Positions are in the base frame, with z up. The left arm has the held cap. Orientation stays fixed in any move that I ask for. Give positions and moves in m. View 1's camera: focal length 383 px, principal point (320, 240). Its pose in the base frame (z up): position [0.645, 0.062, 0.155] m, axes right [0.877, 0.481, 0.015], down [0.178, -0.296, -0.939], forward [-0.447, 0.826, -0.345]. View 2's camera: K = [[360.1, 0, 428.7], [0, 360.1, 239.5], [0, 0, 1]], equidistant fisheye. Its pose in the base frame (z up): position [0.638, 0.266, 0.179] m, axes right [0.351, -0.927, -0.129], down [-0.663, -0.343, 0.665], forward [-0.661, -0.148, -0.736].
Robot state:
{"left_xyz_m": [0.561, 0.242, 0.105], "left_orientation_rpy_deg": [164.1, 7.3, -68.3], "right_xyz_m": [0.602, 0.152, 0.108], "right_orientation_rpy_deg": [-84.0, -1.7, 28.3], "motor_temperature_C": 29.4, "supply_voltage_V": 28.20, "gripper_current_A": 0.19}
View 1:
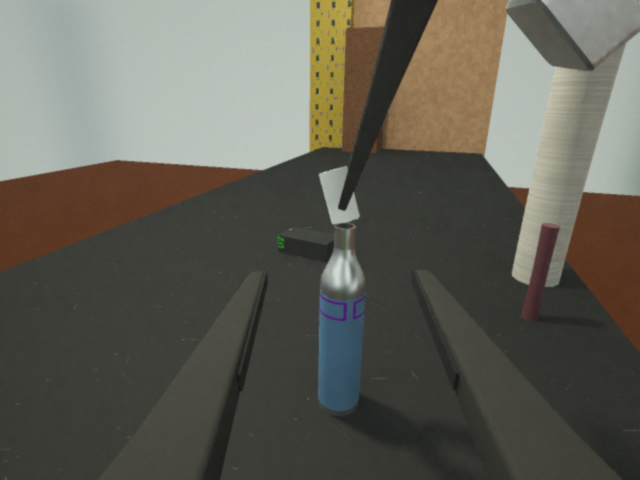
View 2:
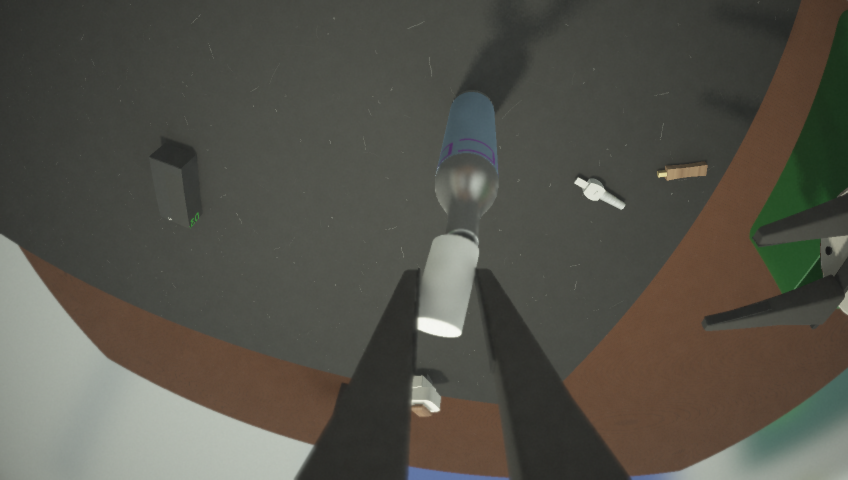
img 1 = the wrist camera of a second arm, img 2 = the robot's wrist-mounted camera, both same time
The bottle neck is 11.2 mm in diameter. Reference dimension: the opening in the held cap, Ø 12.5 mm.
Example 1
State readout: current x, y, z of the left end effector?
[0.561, 0.242, 0.105]

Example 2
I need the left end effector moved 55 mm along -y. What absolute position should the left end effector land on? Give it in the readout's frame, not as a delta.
[0.561, 0.187, 0.105]

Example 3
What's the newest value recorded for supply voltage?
28.20 V
